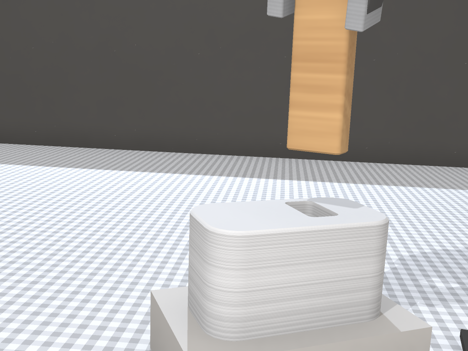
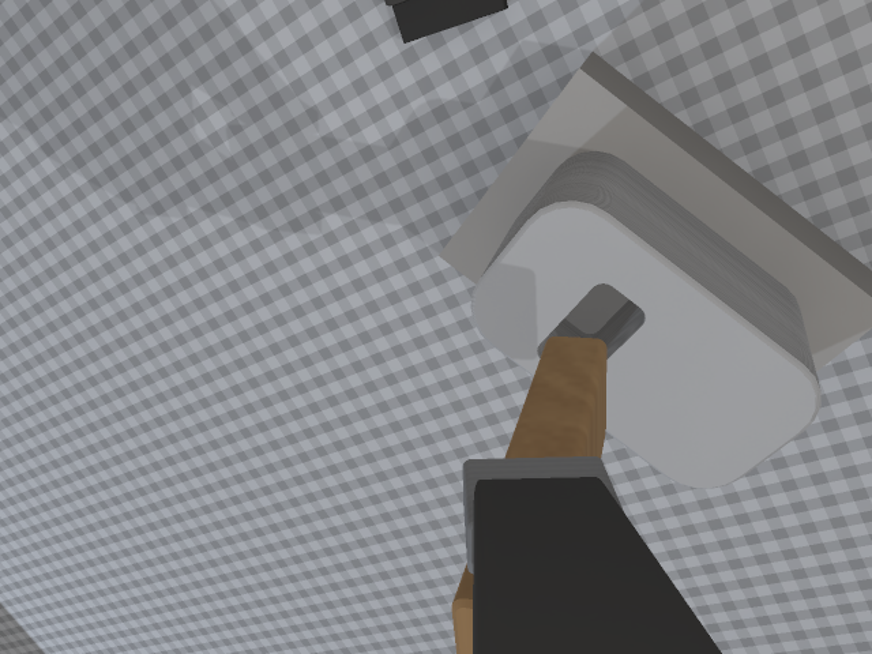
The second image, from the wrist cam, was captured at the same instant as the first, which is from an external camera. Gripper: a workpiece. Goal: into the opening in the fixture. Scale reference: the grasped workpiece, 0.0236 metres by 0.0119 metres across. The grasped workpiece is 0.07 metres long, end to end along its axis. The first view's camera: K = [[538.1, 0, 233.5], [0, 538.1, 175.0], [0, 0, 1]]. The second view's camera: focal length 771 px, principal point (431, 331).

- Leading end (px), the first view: (316, 150)
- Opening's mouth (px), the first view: (310, 208)
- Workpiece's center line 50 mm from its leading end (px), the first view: (325, 26)
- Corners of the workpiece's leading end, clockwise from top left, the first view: (287, 149), (297, 146), (346, 152), (338, 155)
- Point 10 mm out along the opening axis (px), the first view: (312, 185)
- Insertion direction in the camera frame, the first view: [-0.04, 0.98, 0.19]
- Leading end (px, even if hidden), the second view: (576, 387)
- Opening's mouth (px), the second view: (589, 335)
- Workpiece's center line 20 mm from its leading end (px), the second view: (561, 444)
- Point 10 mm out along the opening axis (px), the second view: (583, 356)
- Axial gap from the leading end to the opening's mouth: 25 mm
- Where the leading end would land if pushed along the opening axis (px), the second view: (591, 330)
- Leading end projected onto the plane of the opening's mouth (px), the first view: (312, 209)
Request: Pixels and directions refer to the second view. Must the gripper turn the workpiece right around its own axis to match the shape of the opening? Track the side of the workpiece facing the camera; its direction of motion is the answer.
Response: Yes
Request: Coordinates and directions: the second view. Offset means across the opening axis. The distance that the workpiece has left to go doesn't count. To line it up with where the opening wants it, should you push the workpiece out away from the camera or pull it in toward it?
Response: Push out
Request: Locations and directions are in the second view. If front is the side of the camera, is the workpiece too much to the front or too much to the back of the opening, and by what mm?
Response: Too much to the front, 1 mm.
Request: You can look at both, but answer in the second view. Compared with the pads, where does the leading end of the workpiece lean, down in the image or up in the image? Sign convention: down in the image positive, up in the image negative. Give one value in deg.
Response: -9
